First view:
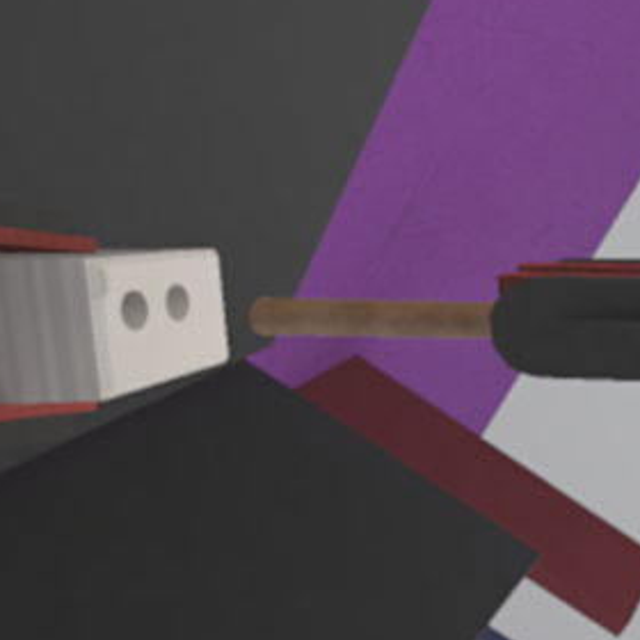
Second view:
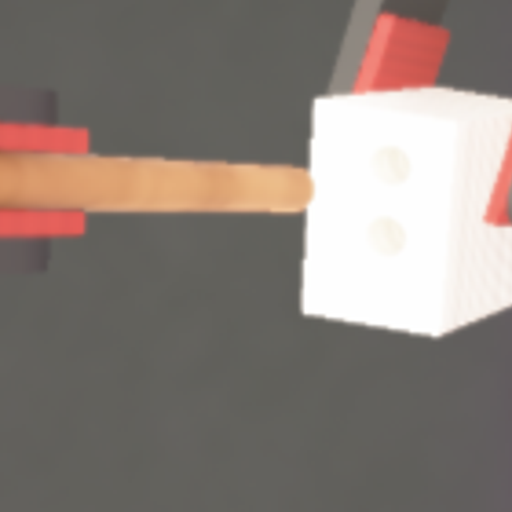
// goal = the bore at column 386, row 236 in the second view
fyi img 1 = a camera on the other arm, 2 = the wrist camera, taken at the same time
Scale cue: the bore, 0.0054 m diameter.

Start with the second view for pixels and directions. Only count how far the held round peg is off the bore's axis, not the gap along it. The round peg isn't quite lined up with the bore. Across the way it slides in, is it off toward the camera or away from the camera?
toward

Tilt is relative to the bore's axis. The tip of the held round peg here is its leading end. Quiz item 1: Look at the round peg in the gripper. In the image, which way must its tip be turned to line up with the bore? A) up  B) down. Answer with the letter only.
A

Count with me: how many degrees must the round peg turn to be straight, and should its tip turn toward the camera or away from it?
3 degrees, toward the camera.

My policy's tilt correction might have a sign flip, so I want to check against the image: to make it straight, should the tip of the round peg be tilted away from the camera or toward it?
The tip should be tilted toward the camera.

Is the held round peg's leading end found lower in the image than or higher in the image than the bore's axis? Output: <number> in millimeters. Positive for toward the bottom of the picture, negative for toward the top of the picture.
-8
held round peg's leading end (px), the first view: [263, 315]
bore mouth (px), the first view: [177, 302]
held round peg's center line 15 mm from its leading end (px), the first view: [374, 318]
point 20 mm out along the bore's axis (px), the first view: [332, 300]
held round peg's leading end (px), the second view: [294, 189]
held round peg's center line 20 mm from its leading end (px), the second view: [144, 184]
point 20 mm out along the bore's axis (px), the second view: [264, 270]
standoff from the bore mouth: 15 mm
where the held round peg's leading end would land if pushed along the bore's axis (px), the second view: [381, 172]
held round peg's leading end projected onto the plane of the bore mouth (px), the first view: [141, 318]
